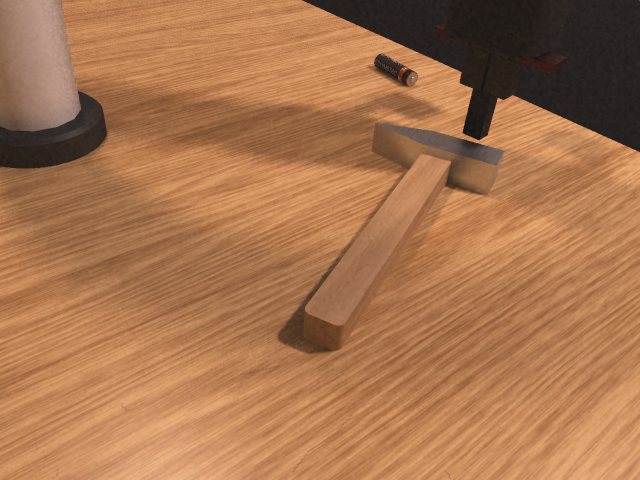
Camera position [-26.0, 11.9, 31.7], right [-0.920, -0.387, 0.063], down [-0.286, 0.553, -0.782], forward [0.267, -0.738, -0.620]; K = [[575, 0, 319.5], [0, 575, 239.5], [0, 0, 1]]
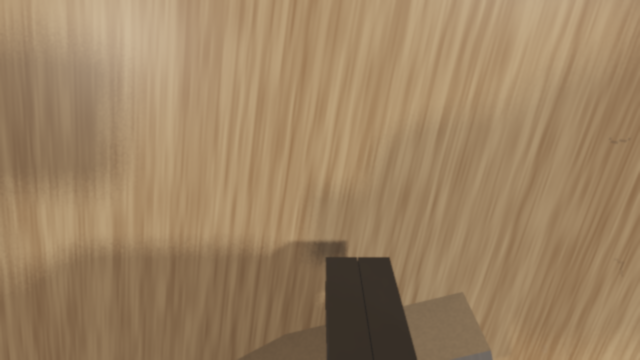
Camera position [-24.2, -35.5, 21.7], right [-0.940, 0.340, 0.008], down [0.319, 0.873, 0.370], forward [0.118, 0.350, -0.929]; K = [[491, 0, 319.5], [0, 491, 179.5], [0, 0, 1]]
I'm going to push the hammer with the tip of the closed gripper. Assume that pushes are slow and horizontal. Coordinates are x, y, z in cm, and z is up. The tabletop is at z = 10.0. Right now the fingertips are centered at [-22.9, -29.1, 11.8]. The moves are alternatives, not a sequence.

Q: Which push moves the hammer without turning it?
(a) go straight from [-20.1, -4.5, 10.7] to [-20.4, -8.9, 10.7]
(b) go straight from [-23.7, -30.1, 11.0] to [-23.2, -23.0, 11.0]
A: (a)

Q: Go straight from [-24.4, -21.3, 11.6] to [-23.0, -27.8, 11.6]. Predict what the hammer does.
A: It slides, and turns counterclockwise by about 45° (seen from above).

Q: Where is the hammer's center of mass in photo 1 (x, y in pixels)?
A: [439, 165]

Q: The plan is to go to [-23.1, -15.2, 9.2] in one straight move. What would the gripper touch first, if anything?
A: The hammer

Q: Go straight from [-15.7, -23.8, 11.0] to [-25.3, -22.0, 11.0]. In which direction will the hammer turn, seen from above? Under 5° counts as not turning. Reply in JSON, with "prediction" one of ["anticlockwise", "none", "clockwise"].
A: {"prediction": "anticlockwise"}

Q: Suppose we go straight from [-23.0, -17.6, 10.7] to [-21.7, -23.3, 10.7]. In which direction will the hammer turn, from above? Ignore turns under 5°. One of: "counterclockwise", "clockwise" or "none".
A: clockwise

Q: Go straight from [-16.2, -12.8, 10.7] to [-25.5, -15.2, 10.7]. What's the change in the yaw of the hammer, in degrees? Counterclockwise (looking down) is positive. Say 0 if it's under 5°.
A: 37

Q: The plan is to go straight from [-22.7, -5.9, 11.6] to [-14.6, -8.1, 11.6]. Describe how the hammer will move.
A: It slides, and turns clockwise by about 25° (seen from above).

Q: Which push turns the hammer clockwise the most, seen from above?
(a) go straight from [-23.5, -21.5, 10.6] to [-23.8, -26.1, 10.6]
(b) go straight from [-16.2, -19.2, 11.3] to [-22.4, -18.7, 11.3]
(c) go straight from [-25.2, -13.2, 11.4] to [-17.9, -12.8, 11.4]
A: (c)
